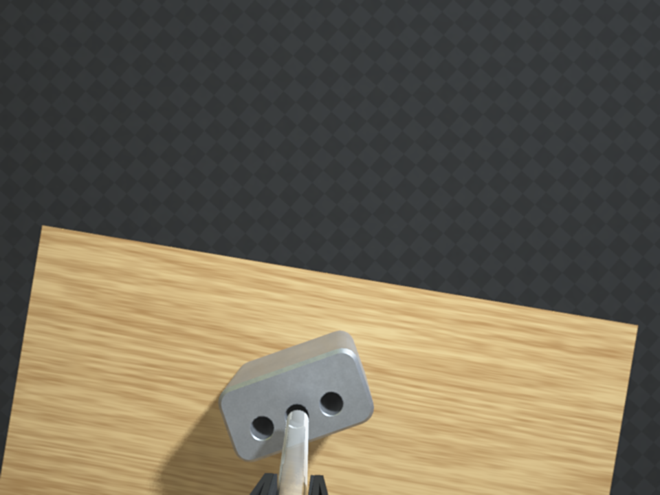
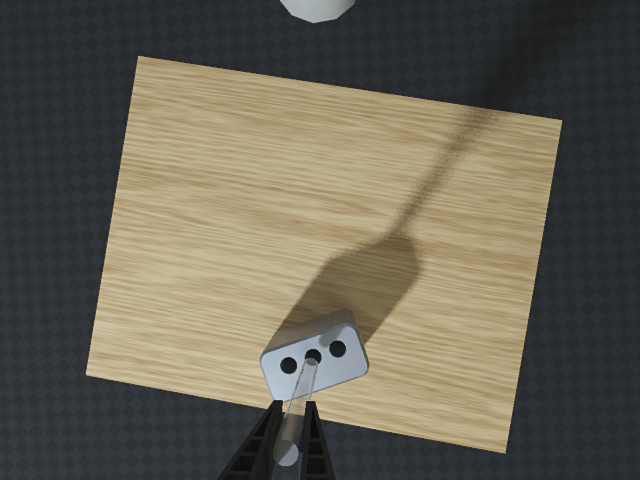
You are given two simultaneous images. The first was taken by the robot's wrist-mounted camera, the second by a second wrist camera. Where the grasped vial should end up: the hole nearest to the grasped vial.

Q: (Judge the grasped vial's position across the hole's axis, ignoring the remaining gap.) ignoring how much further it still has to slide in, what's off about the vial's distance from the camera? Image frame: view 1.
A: it's too close
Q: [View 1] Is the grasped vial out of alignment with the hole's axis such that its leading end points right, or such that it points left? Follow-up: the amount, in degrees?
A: Left, 2.2 degrees
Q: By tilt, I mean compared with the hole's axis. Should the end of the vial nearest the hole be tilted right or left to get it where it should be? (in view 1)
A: right
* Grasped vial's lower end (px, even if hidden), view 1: (297, 420)
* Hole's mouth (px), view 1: (296, 416)
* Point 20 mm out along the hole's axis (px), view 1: (293, 433)
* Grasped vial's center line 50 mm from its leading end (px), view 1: (292, 477)
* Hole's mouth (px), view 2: (313, 357)
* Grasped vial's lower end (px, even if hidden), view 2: (310, 364)
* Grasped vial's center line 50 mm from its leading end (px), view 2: (299, 405)
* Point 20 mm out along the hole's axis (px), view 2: (311, 369)
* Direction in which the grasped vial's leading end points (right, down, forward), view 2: [0.07, 0.00, 1.00]
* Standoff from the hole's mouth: 9.1 mm
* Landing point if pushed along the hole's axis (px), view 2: (311, 359)
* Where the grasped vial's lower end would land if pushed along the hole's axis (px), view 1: (299, 412)
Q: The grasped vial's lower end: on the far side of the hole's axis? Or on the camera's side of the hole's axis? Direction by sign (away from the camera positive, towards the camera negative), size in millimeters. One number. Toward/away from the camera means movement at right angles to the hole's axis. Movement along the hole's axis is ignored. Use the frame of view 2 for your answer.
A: 1.5
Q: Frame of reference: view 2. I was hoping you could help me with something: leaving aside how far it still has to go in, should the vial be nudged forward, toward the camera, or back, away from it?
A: forward
